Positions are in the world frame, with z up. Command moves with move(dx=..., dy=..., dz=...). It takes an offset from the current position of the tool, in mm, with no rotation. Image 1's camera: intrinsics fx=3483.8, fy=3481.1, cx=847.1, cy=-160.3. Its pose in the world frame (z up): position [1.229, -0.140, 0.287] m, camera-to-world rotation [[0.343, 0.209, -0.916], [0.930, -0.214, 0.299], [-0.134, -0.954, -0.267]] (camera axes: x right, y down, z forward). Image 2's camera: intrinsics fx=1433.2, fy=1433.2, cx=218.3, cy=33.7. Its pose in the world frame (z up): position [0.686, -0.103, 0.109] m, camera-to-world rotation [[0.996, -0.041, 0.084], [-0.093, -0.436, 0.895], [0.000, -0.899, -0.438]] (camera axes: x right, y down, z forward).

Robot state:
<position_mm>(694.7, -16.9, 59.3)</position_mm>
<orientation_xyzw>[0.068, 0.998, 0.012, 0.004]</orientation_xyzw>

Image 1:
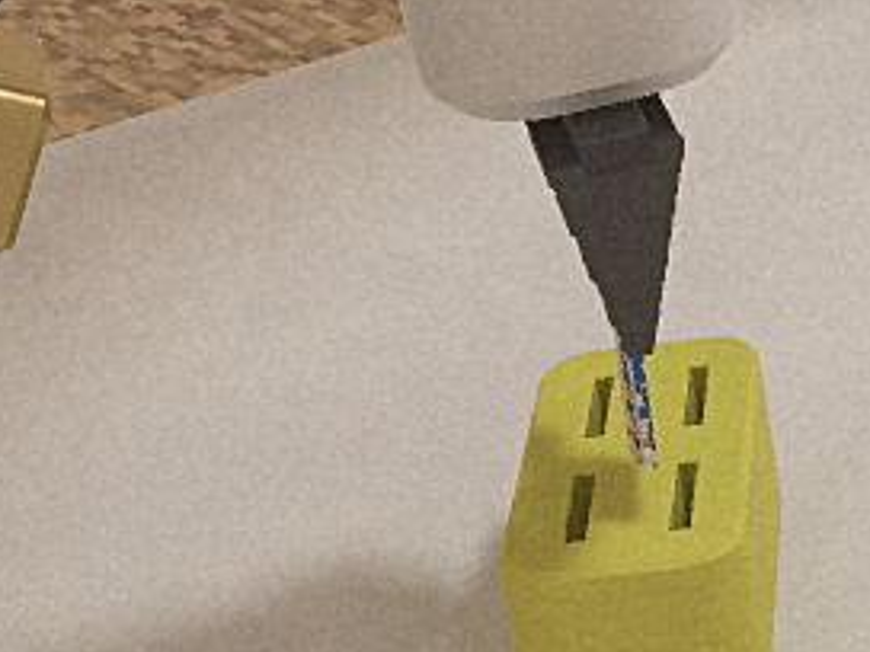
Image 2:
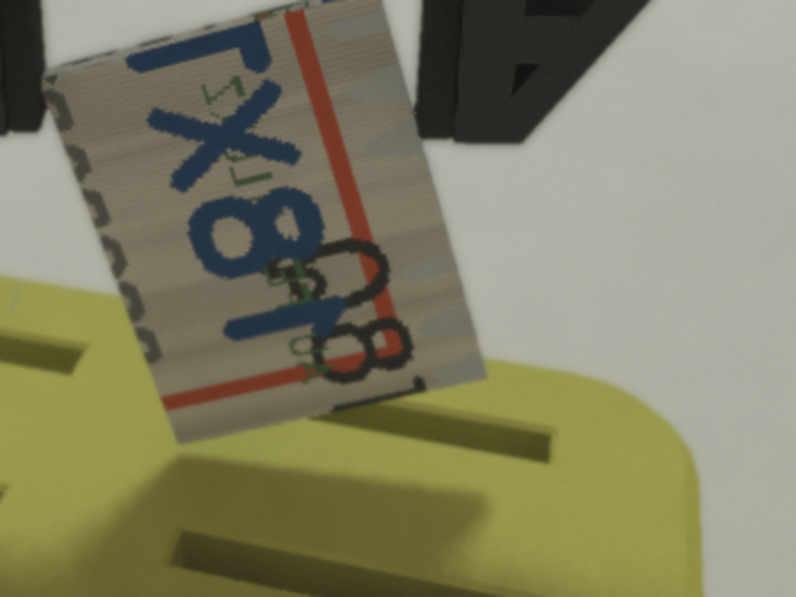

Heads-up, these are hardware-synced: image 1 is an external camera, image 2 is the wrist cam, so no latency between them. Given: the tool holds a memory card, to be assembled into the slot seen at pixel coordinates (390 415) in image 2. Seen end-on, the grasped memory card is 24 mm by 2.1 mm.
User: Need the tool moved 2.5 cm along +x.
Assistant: move(dx=25.0, dy=0.0, dz=0.0)
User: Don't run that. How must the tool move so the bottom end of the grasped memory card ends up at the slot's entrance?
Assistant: move(dx=5.7, dy=4.4, dz=-5.3)
